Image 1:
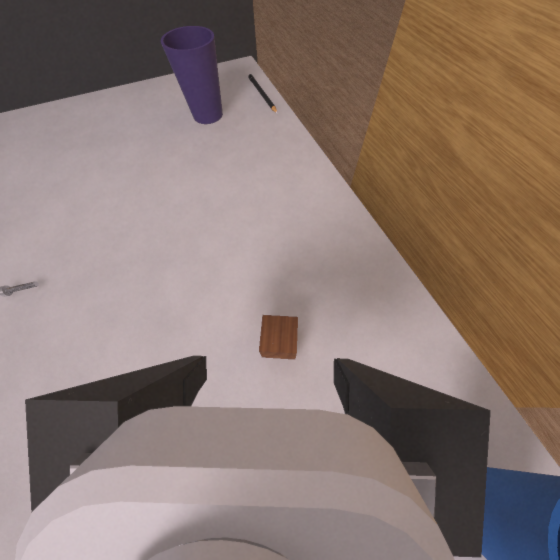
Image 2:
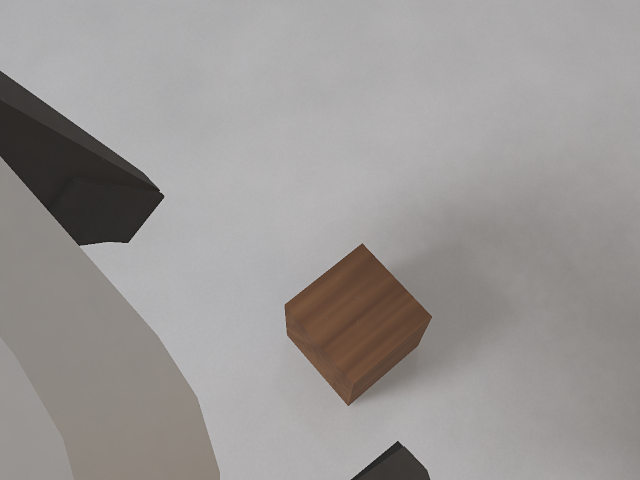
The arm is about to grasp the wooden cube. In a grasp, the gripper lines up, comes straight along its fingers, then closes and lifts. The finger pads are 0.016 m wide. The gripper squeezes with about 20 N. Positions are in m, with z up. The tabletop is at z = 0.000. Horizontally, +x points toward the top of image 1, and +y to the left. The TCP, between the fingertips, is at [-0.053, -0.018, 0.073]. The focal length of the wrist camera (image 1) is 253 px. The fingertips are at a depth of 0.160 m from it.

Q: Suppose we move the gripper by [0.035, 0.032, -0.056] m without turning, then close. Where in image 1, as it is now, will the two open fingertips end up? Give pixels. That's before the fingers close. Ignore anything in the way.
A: [193, 335] and [283, 337]

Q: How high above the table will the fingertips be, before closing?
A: 0.017 m

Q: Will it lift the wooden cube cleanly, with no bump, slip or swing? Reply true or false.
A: false

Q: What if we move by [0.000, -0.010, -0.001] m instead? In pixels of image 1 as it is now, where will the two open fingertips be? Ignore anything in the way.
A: [223, 368] and [349, 371]

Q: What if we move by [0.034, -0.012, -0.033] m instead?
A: [237, 329] and [337, 330]
